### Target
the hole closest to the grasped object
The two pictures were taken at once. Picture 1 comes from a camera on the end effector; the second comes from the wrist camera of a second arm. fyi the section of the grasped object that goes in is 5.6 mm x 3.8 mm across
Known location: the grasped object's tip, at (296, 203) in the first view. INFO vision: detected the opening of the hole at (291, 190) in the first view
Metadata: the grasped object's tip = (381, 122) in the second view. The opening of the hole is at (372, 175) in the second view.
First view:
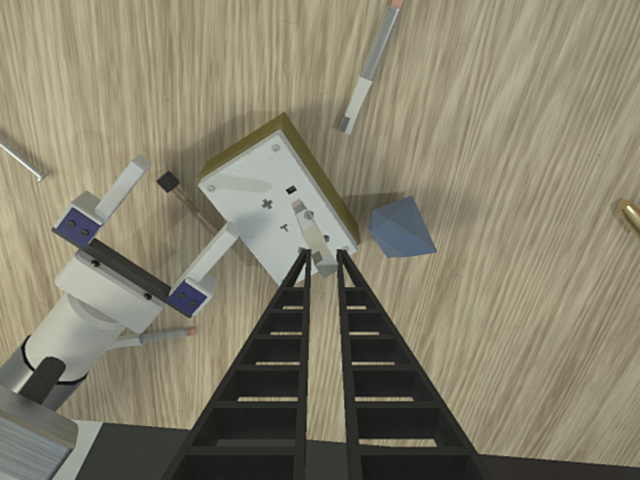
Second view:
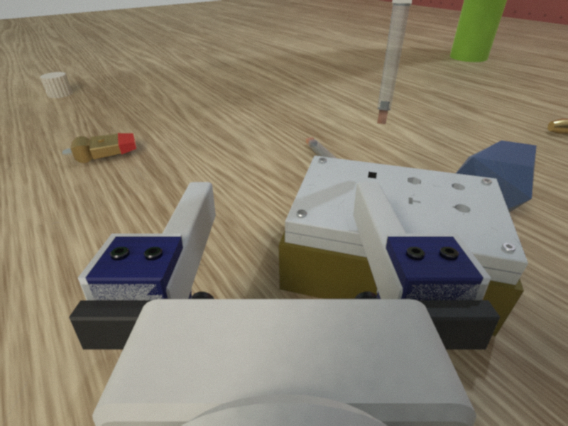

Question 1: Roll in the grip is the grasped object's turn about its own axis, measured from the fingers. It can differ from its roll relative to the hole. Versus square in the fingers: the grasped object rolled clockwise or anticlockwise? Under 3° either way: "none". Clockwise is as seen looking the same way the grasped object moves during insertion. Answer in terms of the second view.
anticlockwise

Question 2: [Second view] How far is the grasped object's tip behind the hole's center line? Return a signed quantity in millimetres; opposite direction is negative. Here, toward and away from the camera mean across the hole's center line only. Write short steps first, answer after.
The second view: tip at (381, 122), hole at (372, 175)
The first view: tip at (296, 203), hole at (291, 190)
Let g be the gap along the axis, d the offset away from the second view's camera, and s the offset to the right in the second view
s ≈ 0.2 mm
In the second view it looks 23.5 mm out along the axis: 0.86 g + 0.51 d = 23.5
In the first view it looks 6.7 mm out along the axis: 0.39 g - 0.6 d + 0.7 s = 6.7
Solving: g = 24.4 mm, d = 4.9 mm
Answer: 4.9

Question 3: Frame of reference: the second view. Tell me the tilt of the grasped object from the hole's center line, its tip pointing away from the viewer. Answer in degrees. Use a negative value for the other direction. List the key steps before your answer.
If it were straight, the grasped object would be seen about 68° from end-on
It's seen about 81° from end-on
Its tail end leans 81 - 68 = 13° away from the viewer, so its tip points toward the viewer
Answer: -13
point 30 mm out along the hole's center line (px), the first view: (288, 212)
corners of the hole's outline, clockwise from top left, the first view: (285, 189), (293, 184), (297, 190), (289, 195)
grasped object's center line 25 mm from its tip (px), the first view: (304, 218)
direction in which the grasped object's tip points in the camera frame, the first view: [-0.19, -0.37, 0.91]
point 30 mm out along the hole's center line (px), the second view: (382, 114)
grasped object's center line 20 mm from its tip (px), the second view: (389, 75)
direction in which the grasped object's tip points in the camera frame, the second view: [-0.06, 0.91, 0.42]
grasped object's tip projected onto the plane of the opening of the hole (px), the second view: (373, 169)
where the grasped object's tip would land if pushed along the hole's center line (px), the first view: (298, 186)

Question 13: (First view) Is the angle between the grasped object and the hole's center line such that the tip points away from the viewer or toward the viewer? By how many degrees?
8° away

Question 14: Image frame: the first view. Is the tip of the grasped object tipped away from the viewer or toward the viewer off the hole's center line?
away
